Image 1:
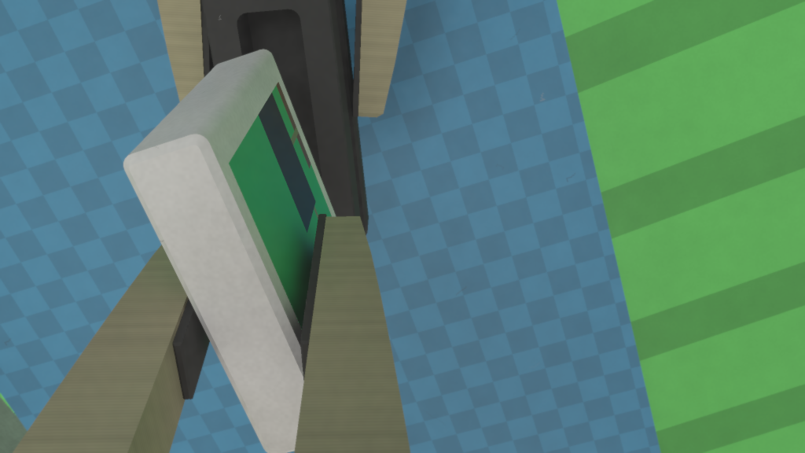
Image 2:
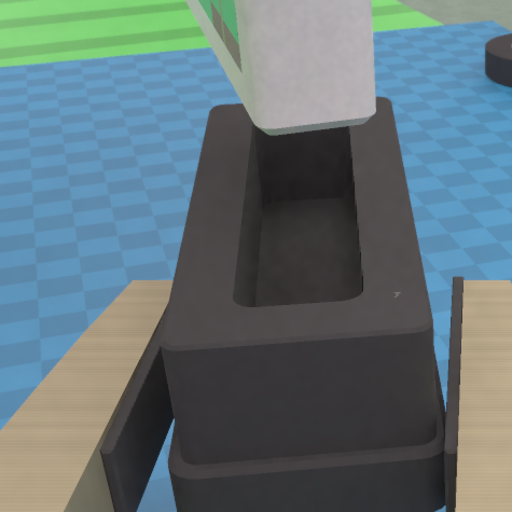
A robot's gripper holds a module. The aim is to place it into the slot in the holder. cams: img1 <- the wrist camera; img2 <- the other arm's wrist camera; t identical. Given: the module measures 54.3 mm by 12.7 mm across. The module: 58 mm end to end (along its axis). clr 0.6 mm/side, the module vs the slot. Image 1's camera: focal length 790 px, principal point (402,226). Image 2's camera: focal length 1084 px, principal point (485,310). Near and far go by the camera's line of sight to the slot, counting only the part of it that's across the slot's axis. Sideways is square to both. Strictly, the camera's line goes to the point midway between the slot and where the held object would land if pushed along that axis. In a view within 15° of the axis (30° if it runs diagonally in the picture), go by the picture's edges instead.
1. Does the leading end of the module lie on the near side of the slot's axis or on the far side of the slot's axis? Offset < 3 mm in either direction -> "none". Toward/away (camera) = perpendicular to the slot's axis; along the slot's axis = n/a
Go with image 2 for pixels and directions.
far side
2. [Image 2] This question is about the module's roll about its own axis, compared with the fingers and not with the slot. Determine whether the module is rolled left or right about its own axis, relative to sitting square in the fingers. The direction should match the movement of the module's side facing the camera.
right
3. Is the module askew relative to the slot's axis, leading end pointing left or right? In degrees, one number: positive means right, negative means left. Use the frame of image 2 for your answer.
-1
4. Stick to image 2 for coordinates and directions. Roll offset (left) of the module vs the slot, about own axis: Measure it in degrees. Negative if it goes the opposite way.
-13
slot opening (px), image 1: (285,133)
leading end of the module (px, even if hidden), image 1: (290,176)
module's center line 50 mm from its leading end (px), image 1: (247,289)
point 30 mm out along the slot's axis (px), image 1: (266,180)
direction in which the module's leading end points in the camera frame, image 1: [0.01, -0.41, 0.91]
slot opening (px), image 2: (300,193)
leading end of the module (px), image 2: (267,55)
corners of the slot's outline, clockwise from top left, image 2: (253,117), (348,112), (365,299), (231,309)
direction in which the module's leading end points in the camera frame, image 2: [-0.01, 0.86, 0.52]
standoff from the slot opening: 16.7 mm
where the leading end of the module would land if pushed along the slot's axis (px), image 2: (280,180)
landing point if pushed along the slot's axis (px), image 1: (298,150)
